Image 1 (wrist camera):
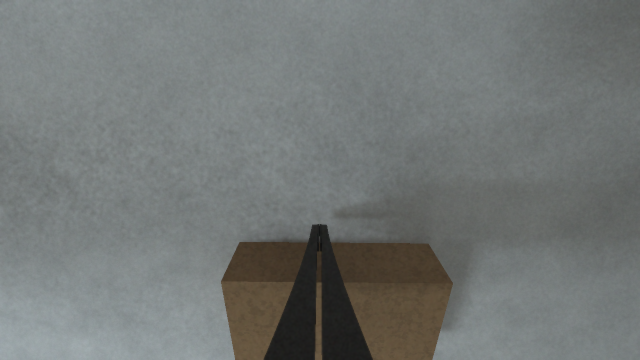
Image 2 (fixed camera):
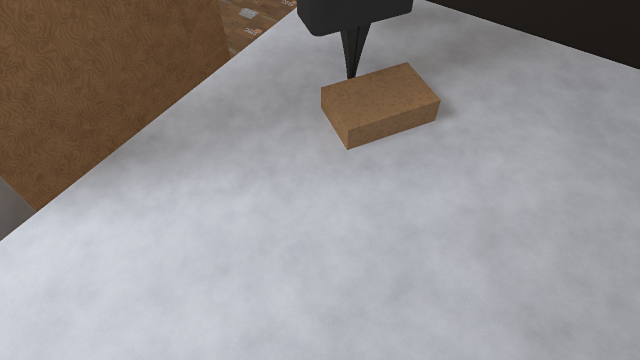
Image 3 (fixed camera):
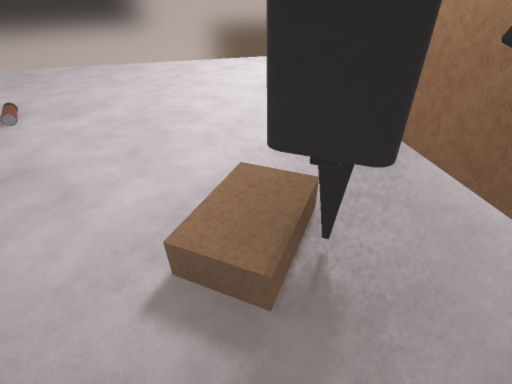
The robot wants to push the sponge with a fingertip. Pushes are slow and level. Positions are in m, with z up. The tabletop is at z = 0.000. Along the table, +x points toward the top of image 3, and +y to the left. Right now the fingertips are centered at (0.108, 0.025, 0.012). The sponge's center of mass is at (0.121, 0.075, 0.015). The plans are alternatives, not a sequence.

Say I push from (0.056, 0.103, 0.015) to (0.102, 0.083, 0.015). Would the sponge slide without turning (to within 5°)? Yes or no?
Yes

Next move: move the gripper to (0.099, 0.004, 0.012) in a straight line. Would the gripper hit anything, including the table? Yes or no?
No

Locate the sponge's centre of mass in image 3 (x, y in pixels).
(252, 221)

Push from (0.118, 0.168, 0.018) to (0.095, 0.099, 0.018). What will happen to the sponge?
It slides, and turns counterclockwise by about 15° (seen from above).

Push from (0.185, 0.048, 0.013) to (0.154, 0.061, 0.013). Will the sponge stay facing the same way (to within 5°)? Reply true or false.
true

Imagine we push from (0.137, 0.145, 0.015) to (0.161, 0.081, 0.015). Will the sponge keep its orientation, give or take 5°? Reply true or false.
false

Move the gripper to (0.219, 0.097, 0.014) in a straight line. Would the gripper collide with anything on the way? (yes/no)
yes

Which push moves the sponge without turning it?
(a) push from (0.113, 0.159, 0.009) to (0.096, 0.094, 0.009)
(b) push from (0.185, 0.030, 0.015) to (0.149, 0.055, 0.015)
(b)

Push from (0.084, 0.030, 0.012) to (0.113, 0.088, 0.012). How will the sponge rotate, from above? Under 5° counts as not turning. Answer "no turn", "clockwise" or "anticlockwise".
clockwise

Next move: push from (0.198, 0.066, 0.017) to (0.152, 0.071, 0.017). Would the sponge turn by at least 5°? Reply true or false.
false

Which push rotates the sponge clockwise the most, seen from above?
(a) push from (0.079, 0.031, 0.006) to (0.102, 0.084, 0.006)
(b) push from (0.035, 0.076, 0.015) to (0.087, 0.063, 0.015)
(a)

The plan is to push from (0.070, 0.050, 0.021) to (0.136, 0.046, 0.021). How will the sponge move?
It slides, and turns counterclockwise by about 10° (seen from above).

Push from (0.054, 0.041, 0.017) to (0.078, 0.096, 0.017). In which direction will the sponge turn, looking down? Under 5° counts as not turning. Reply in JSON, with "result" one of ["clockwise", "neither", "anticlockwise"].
{"result": "clockwise"}

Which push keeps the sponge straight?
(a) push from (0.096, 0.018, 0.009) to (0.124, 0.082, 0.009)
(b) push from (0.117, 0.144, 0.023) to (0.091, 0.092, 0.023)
(a)

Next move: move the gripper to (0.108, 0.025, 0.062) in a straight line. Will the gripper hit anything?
No.
